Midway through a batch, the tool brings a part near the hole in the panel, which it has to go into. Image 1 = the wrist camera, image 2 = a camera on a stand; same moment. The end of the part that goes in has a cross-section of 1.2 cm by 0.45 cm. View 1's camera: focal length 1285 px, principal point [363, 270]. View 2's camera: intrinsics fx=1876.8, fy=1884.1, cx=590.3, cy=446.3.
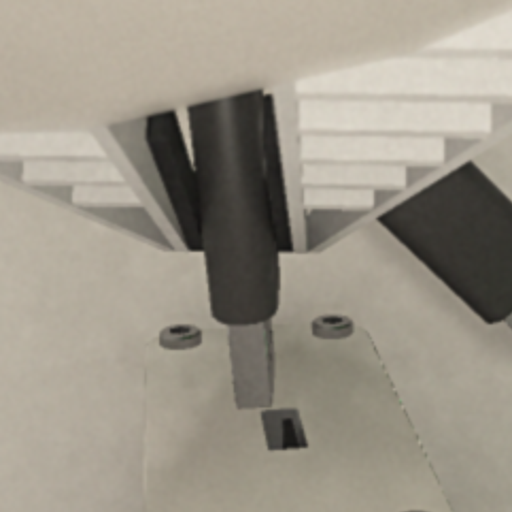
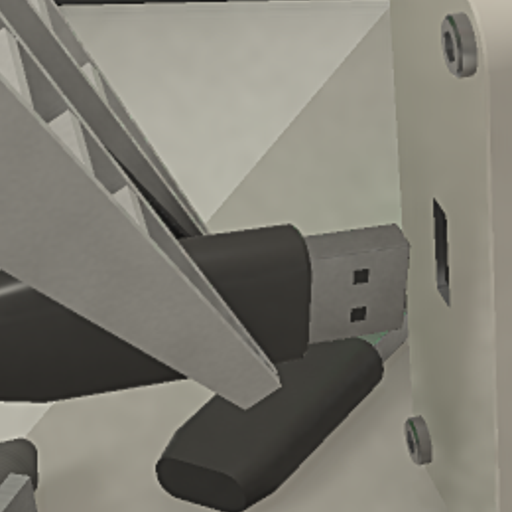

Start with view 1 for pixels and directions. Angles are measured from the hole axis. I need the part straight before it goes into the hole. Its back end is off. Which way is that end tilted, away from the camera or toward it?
Toward the camera.
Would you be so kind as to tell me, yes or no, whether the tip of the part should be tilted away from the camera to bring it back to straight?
No
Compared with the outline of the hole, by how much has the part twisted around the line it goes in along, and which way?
Clockwise, 8°.
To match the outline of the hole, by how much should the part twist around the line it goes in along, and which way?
Anticlockwise, 8°.
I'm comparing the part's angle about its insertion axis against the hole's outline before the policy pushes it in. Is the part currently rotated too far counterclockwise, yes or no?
No.
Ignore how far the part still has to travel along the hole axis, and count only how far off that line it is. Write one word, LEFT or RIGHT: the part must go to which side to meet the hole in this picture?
RIGHT
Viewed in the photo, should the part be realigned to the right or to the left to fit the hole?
Right
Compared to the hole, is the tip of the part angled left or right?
Right.
